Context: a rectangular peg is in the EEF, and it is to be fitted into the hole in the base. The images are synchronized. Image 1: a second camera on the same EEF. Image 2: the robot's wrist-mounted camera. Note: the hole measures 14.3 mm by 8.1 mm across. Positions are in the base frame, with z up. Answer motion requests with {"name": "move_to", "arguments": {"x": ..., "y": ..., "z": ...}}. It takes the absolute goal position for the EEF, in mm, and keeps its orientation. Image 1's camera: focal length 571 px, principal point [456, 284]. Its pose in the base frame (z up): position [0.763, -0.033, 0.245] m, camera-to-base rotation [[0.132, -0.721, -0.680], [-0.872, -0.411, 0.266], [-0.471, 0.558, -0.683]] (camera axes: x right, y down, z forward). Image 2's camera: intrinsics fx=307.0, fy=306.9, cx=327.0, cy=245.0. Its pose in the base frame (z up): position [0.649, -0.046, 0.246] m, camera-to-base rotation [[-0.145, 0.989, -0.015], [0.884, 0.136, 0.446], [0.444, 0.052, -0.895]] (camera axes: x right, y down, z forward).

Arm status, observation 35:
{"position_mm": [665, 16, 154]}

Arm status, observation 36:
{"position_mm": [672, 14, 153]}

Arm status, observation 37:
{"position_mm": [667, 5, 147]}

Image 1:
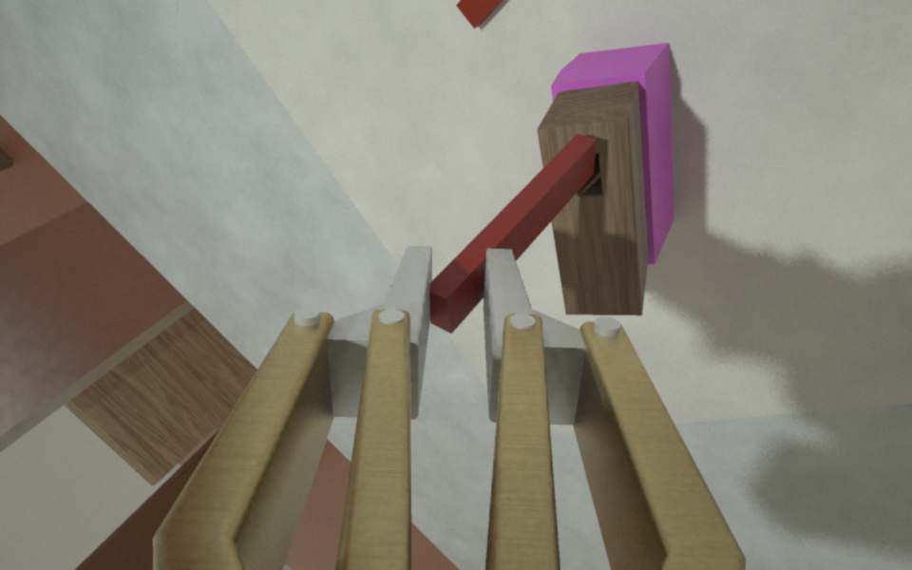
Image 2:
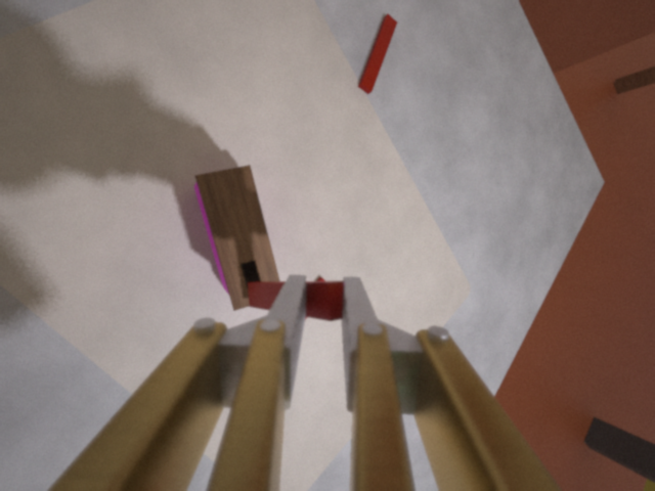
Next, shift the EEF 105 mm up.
{"name": "move_to", "arguments": {"x": 667, "y": 5, "z": 252}}
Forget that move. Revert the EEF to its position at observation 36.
{"name": "move_to", "arguments": {"x": 672, "y": 14, "z": 153}}
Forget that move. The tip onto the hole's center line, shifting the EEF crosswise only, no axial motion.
{"name": "move_to", "arguments": {"x": 658, "y": 2, "z": 147}}
